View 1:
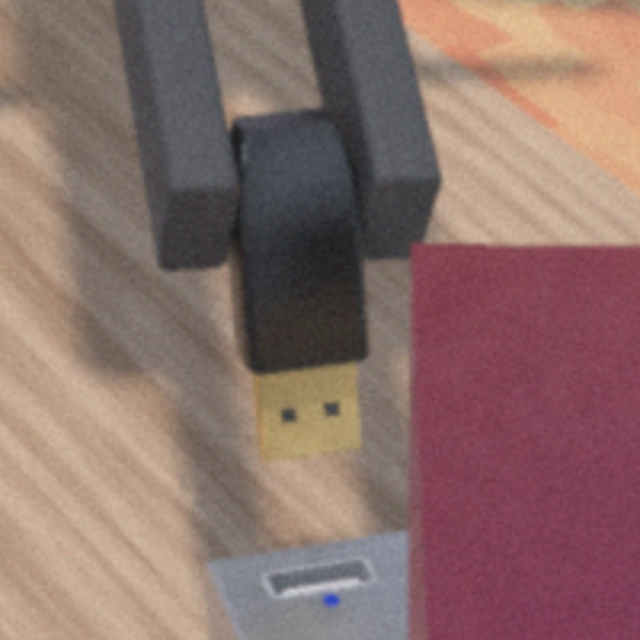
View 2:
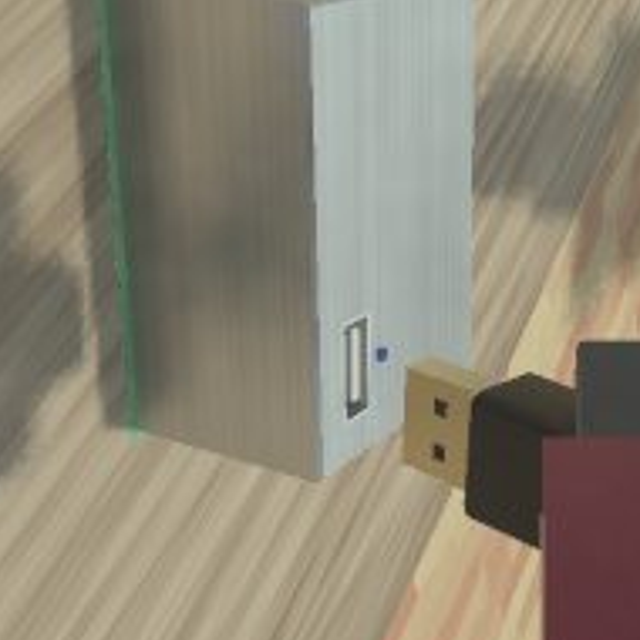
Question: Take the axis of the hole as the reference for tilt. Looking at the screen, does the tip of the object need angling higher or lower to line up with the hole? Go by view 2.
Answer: Lower
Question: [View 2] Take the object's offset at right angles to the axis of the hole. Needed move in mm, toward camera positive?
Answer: -7 mm
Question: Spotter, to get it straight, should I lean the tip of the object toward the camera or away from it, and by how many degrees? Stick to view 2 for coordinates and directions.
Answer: Toward the camera, 9.3°
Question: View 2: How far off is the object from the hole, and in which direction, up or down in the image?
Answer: 3 mm down
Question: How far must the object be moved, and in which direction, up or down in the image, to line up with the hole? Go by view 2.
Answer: 3 mm up
